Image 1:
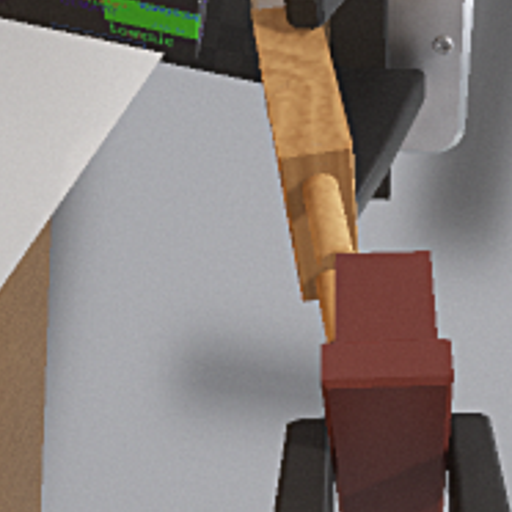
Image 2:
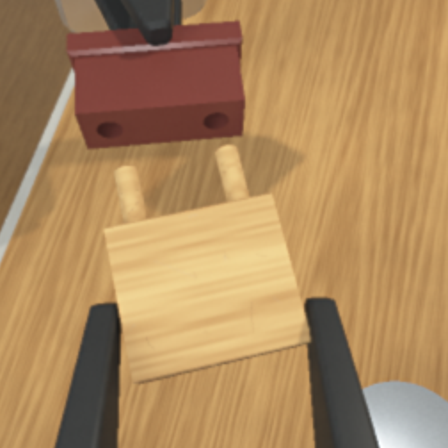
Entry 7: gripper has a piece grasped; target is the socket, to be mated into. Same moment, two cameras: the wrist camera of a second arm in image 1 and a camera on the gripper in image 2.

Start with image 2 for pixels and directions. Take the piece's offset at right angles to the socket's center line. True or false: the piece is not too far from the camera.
False

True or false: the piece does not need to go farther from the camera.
True

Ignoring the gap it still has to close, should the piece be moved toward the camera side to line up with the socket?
Yes

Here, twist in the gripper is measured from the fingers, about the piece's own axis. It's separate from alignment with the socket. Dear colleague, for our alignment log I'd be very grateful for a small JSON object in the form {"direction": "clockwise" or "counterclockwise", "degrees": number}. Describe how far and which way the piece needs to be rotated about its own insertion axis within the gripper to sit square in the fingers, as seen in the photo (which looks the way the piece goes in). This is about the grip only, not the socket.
{"direction": "counterclockwise", "degrees": 2}

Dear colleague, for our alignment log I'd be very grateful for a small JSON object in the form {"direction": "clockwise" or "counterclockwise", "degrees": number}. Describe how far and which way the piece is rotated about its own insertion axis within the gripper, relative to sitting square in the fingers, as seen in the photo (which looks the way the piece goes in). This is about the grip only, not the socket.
{"direction": "clockwise", "degrees": 2}

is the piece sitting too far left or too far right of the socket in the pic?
too far right

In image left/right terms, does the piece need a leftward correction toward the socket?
Yes

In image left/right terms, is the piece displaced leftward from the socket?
No

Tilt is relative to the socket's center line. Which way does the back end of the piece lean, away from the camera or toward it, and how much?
Away from the camera, 10 degrees.

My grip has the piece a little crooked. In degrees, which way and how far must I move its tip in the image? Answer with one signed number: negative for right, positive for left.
-7°
